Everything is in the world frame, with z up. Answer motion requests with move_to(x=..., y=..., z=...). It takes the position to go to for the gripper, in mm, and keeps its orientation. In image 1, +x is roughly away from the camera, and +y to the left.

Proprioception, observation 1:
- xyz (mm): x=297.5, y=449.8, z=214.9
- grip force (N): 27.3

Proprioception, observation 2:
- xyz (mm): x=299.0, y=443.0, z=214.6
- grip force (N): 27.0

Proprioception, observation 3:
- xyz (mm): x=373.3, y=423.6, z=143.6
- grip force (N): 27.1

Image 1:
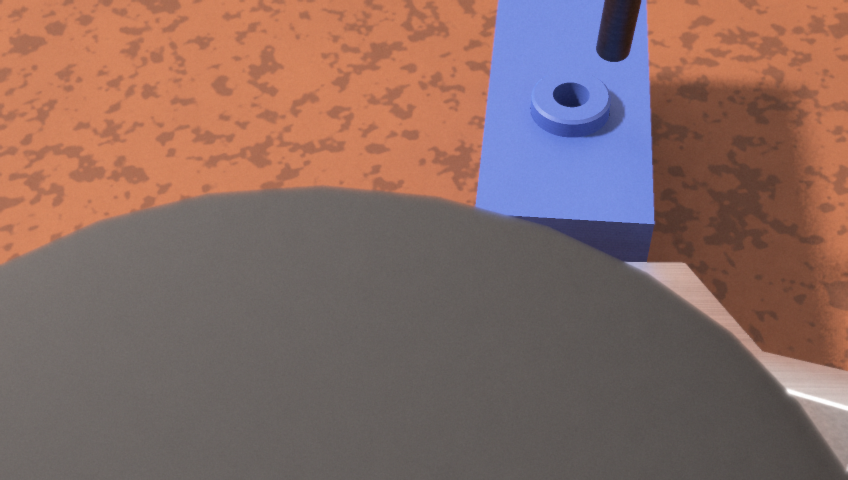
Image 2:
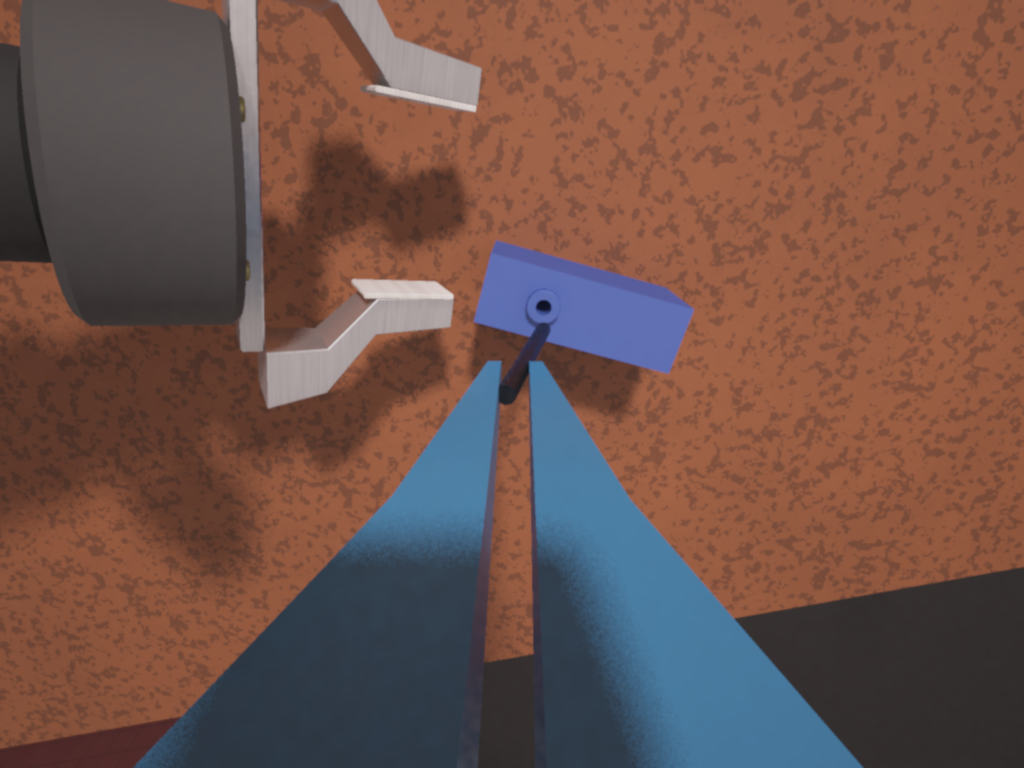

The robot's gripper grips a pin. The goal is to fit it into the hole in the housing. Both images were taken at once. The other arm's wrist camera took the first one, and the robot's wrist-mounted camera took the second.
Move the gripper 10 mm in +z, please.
move_to(x=373.3, y=423.6, z=153.6)
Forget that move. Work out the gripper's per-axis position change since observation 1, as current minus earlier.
x=75.8, y=-26.2, z=-71.3
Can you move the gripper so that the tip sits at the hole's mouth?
move_to(x=372.3, y=428.5, z=136.2)
